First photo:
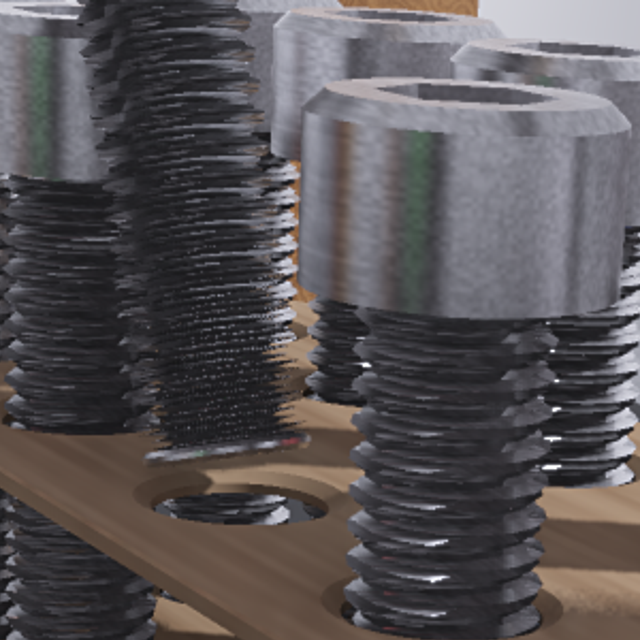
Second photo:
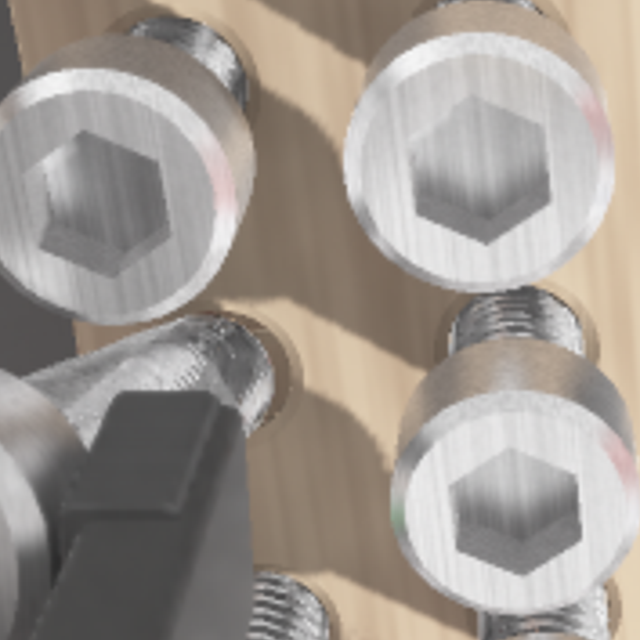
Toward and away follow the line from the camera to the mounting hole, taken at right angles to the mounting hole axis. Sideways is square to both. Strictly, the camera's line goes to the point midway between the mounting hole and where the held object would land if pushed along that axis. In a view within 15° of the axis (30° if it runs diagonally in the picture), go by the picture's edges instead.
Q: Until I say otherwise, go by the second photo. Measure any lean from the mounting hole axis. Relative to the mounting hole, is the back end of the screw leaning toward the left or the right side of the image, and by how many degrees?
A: Toward the left side, 10 degrees
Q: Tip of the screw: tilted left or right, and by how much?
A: Right by 10°
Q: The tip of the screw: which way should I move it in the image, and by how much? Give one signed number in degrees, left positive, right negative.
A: 10°
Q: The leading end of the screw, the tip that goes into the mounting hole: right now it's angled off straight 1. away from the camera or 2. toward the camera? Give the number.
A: 1
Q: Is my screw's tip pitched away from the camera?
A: Yes.
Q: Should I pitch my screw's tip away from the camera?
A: No.
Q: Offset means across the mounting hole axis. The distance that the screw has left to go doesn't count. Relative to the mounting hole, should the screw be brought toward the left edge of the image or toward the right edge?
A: It should be brought toward the right edge.
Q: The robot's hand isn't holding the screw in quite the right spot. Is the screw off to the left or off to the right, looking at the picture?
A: It's off to the left.
